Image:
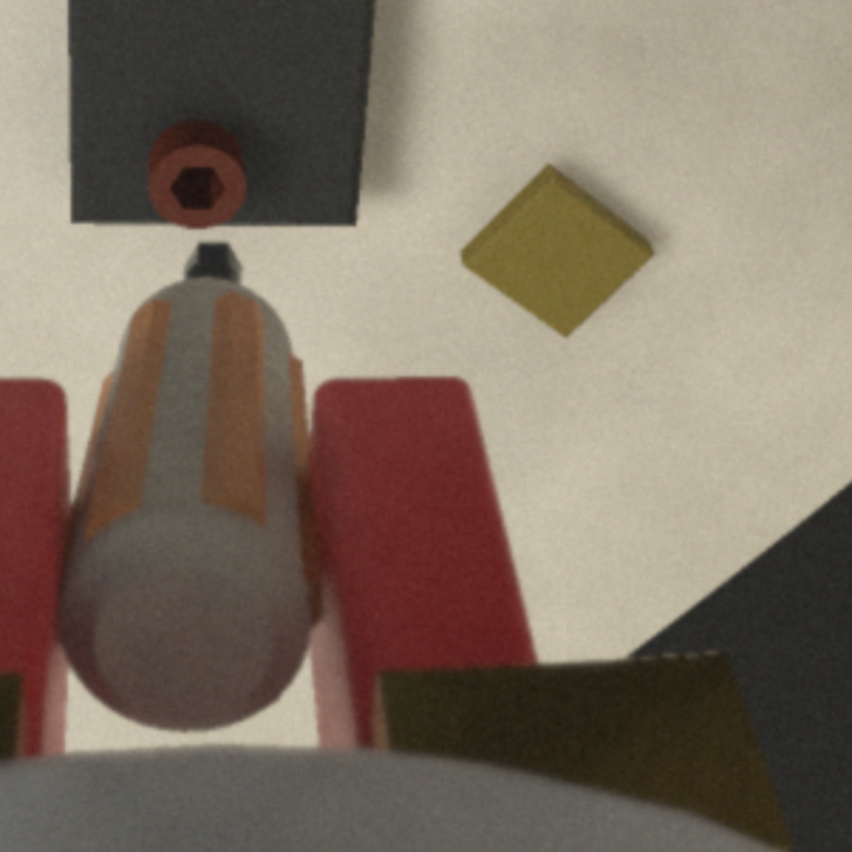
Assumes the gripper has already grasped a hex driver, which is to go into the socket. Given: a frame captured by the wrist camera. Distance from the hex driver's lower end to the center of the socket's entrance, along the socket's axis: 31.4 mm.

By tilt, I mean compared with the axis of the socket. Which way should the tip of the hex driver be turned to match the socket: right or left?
Left
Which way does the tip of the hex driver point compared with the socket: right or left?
Right
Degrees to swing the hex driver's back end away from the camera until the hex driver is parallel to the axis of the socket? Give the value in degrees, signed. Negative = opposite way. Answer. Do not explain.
17.2
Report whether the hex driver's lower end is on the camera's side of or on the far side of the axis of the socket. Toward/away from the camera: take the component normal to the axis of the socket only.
Camera's side
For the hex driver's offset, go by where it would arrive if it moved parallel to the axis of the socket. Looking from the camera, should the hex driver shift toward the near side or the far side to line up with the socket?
Far side
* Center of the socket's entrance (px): (197, 188)
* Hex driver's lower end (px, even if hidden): (213, 265)
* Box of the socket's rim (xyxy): [170, 166, 224, 209]
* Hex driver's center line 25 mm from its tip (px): (208, 326)
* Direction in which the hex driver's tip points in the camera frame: [0.03, -0.21, 0.98]
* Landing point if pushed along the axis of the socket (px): (207, 148)
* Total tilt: 17.4°
